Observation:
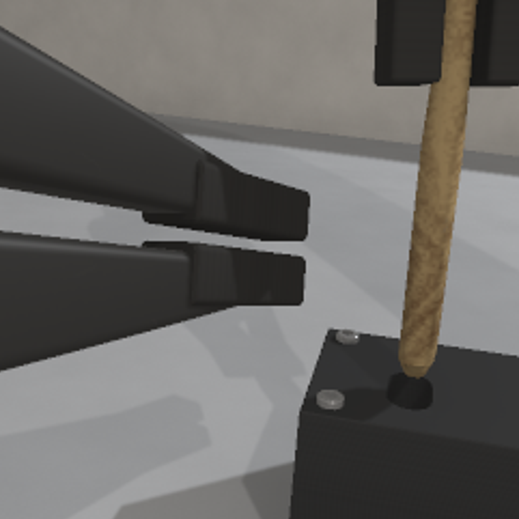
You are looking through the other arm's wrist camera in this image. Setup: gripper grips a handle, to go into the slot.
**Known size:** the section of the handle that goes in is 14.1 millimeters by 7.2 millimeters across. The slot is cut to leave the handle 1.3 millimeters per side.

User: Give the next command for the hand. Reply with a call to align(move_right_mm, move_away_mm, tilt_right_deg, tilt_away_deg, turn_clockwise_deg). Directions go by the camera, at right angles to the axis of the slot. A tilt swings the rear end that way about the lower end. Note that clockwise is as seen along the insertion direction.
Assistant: align(-0.6, 0.2, 2, 1, -7)

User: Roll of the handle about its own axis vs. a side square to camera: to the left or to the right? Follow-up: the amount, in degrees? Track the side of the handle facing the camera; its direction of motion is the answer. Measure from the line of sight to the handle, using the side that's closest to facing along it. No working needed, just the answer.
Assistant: Left, 5°

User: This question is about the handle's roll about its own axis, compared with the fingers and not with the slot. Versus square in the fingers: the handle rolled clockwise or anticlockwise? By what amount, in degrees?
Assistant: Clockwise, 28°

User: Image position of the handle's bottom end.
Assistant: (416, 368)

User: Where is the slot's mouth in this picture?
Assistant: (409, 390)

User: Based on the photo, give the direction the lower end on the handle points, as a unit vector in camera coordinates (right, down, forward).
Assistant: [-0.02, 0.92, 0.38]

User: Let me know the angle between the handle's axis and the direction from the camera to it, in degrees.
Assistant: 64°

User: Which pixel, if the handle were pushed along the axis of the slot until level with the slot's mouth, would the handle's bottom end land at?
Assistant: (412, 391)

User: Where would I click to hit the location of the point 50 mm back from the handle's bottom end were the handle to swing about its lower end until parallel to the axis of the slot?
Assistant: (455, 129)
